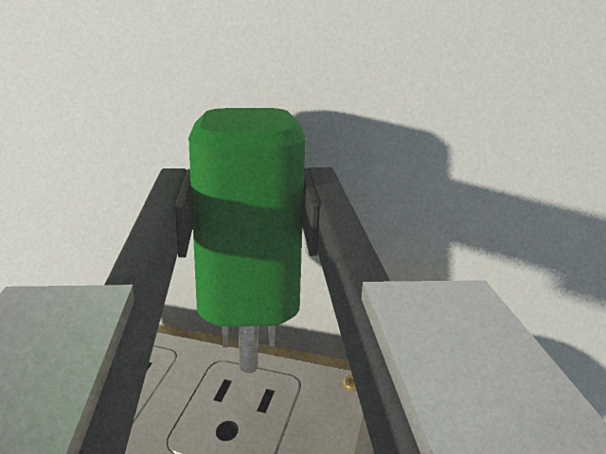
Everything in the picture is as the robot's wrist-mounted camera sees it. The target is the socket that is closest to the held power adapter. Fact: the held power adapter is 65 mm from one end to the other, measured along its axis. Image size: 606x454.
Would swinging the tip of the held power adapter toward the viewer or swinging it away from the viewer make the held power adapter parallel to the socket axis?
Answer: away
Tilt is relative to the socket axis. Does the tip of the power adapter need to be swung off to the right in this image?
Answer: Yes.
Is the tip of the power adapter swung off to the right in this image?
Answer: No.
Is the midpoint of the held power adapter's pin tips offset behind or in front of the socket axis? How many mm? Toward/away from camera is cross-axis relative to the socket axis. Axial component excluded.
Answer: behind, 8.9 mm
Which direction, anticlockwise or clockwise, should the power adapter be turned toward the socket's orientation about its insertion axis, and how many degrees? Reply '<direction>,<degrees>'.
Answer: clockwise,23
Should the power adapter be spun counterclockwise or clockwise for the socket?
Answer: Clockwise
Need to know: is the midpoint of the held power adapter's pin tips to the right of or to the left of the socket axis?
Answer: right
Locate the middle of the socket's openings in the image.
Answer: (236, 411)
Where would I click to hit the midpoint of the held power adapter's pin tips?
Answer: (248, 353)
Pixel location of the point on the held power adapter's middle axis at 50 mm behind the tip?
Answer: (247, 178)
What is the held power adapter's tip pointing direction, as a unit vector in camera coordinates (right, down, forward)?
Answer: [0.00, 0.94, 0.33]
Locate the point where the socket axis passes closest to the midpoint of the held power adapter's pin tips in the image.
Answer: (230, 384)
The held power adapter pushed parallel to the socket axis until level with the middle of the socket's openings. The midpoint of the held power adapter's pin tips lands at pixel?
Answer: (253, 379)
